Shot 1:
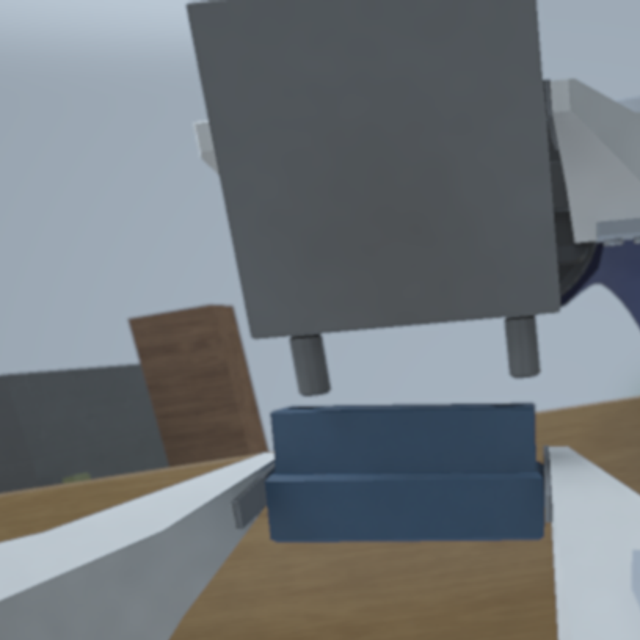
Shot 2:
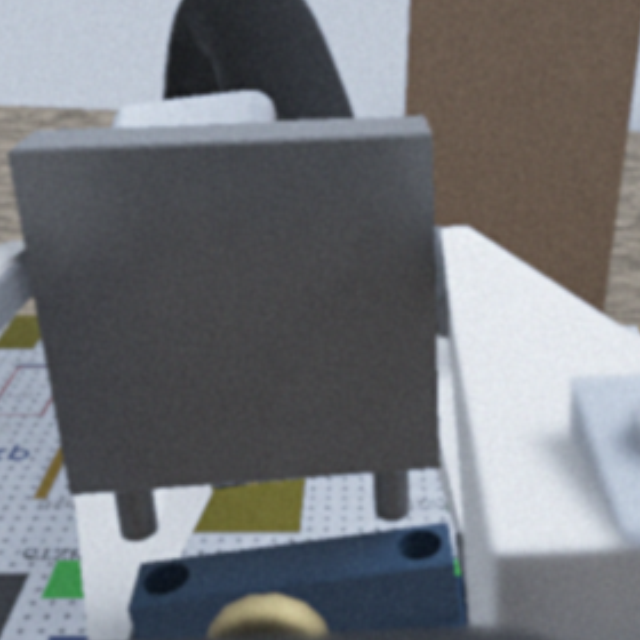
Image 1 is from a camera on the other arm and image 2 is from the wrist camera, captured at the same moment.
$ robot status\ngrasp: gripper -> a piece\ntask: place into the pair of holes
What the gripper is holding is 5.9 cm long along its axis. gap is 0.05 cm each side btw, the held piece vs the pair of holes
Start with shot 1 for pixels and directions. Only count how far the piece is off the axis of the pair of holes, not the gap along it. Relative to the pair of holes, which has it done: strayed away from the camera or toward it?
toward
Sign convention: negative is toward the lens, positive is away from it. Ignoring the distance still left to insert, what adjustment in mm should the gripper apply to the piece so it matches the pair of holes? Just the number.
5.0
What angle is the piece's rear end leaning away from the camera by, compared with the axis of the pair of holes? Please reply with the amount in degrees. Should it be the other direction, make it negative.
-3
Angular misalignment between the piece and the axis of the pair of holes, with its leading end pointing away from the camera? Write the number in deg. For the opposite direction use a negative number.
3
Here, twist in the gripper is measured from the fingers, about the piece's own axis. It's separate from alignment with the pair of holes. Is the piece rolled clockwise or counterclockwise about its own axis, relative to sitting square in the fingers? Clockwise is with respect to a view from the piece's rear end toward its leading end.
Counterclockwise
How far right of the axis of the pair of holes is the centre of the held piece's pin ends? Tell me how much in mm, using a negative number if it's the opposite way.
2.5
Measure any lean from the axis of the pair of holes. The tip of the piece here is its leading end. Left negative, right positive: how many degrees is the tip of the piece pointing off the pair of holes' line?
5°
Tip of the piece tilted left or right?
Right
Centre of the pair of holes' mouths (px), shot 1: (407, 406)
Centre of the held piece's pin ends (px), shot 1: (420, 385)
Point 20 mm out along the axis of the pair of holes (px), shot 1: (400, 293)
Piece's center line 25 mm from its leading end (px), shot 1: (399, 234)
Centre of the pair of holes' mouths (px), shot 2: (294, 561)
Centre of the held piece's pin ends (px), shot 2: (267, 523)
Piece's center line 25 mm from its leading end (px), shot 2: (252, 371)
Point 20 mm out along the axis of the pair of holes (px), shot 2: (272, 448)
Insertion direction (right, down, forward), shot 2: [0.08, 0.90, 0.42]
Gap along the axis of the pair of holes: 4.0 mm
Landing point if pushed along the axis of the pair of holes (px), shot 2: (272, 545)
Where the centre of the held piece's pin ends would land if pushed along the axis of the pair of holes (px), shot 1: (421, 408)
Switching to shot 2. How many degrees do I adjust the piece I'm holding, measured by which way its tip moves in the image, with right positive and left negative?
5°
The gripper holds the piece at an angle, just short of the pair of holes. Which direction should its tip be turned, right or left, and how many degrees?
Right, 5 degrees
